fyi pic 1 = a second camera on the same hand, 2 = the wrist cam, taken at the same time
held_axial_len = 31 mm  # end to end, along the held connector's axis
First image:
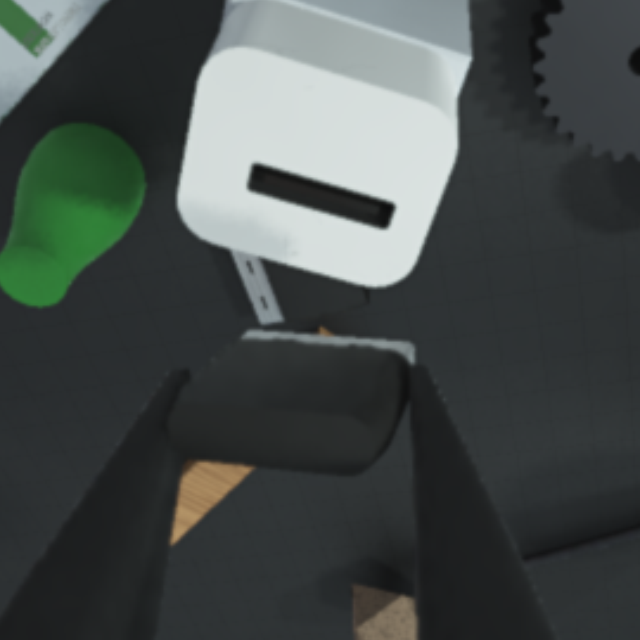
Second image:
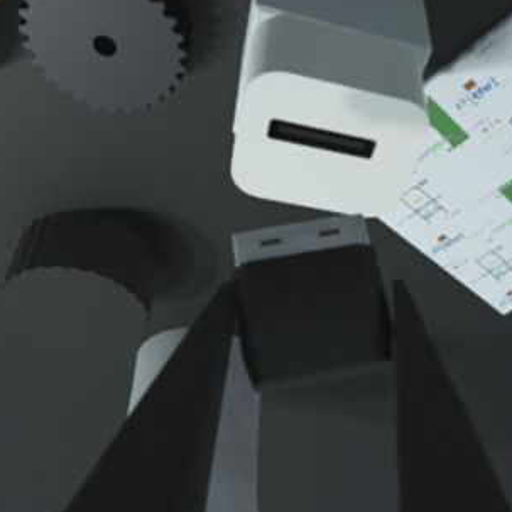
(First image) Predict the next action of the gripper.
Tilt the held connector's rear end 11 degrees to the right and 16 degrees further from the camera, pivoting on its leading end. Turn it 18 degrees clockwise, as seen from its rear end. Move the held connector 5.4 mm to the left and 5.6 mm nearer to the camera. Then push it straight in.
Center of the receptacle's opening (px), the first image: [321, 197]
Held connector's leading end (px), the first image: [329, 353]
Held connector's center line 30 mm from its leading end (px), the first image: [271, 435]
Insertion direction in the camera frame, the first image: [0.05, -0.65, 0.76]
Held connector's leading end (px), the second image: [298, 229]
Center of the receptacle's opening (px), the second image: [322, 139]
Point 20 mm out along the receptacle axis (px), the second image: [322, 195]
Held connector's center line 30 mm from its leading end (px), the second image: [322, 370]
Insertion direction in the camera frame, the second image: [-0.04, -0.78, 0.62]
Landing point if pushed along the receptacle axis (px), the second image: [302, 117]
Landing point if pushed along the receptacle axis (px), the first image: [346, 229]
